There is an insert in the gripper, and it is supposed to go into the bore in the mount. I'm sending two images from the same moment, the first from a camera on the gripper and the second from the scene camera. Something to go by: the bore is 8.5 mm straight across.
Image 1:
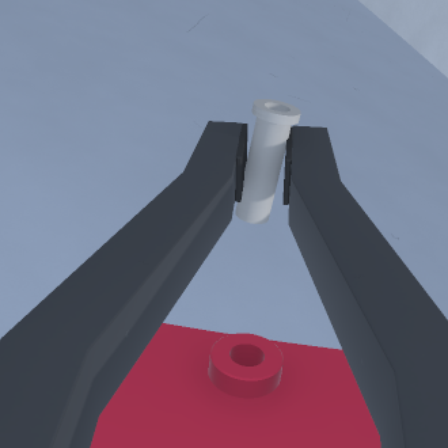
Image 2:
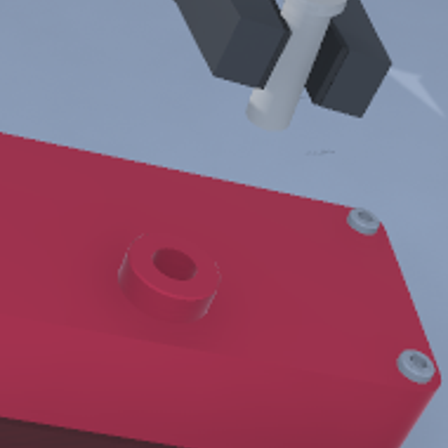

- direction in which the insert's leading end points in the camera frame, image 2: [-0.19, 0.76, 0.62]
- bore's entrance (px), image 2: [174, 264]
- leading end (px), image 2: [267, 116]
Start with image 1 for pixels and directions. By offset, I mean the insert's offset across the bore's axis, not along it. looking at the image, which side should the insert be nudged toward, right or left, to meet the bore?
right
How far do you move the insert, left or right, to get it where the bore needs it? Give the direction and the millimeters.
3 mm right
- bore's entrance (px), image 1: [247, 355]
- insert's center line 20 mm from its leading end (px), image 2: [305, 15]
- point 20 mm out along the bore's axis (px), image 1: [256, 288]
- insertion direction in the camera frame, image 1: [-0.11, 0.92, 0.36]
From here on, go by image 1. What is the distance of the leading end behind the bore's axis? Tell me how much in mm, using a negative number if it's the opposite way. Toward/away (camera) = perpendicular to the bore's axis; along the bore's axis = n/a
+3
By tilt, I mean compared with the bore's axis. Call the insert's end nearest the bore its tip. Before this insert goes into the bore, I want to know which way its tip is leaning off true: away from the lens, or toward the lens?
Toward the lens
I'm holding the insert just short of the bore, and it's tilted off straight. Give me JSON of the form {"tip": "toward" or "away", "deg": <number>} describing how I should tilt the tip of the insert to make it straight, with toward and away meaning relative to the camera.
{"tip": "away", "deg": 4.1}
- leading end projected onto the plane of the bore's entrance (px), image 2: [193, 279]
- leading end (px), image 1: [251, 215]
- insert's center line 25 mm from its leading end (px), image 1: [276, 108]
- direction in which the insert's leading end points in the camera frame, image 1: [-0.21, 0.93, 0.30]
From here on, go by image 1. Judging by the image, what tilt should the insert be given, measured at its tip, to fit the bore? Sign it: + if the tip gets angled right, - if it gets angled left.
5.3°
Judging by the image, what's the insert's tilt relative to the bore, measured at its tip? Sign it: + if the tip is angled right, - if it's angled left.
-5.3°
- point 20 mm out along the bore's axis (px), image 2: [212, 178]
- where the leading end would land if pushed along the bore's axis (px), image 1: [235, 344]
